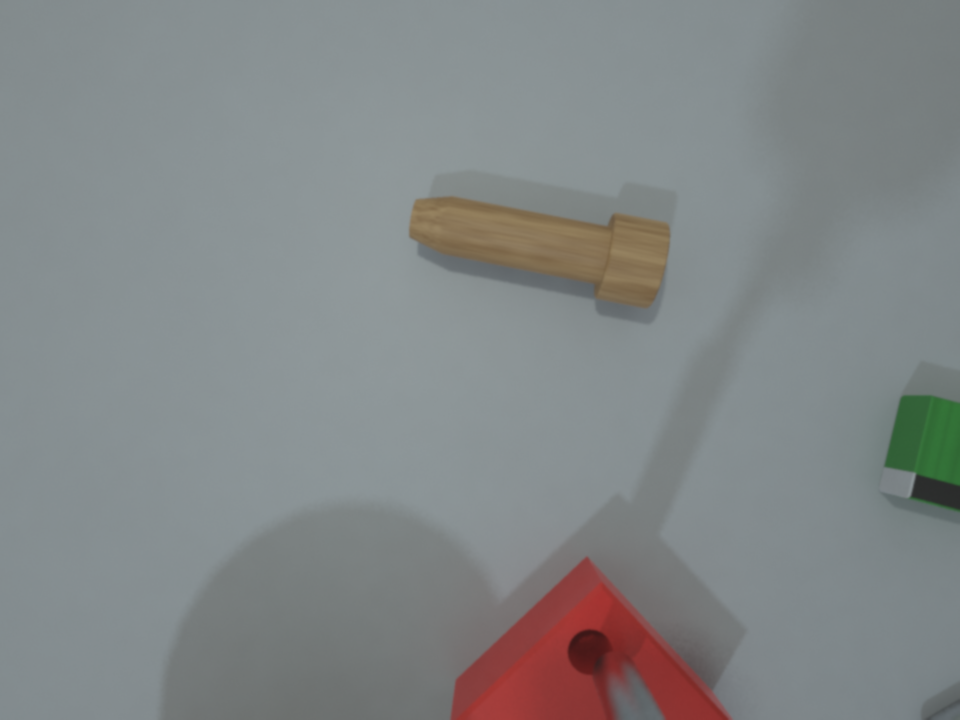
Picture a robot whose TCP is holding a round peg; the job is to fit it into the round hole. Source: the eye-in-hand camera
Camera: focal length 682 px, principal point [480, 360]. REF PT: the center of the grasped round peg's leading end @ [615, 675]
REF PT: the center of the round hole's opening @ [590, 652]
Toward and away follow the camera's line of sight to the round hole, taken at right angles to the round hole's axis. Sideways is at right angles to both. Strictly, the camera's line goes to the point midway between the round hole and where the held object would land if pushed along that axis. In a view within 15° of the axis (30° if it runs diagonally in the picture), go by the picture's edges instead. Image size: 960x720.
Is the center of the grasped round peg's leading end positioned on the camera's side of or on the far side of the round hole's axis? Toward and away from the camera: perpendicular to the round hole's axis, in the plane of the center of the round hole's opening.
far side
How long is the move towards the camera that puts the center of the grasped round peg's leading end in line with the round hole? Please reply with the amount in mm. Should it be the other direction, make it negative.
4.4
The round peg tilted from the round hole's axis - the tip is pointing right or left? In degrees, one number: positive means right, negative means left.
0
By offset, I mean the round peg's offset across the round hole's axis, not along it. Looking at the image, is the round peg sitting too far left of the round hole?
No
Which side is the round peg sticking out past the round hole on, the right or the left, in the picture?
right
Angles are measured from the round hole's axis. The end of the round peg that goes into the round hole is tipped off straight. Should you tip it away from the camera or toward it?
toward
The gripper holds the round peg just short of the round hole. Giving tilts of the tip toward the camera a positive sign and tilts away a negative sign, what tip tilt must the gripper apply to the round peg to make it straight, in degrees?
+3°
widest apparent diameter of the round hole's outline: 46 px
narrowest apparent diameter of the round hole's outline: 45 px
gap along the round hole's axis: 9.3 mm
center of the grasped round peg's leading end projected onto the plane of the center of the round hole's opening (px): [609, 661]
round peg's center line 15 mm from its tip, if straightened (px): [626, 701]
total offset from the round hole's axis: 5.9 mm
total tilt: 3°
